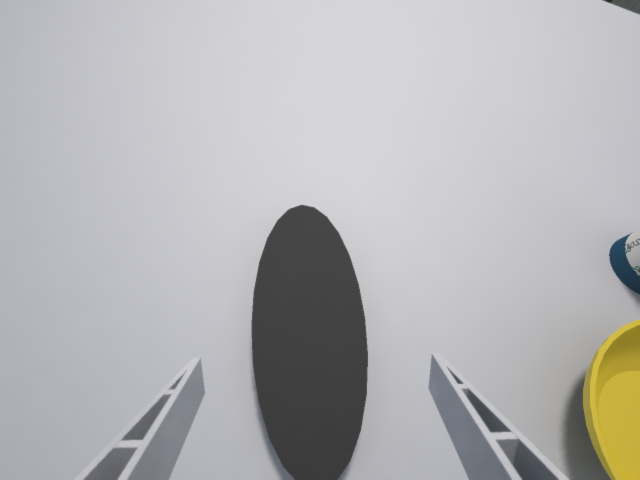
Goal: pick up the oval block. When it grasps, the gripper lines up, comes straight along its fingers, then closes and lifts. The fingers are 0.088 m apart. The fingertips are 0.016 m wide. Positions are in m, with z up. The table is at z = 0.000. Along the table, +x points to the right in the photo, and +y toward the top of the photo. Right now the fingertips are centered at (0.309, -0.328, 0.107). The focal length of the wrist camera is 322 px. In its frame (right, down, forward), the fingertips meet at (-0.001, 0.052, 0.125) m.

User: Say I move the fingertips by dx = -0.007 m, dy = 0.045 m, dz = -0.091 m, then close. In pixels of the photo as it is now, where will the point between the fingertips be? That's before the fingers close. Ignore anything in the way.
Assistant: (306, 309)

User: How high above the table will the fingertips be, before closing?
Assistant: 0.016 m

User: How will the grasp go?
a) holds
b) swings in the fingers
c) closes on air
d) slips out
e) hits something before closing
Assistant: a
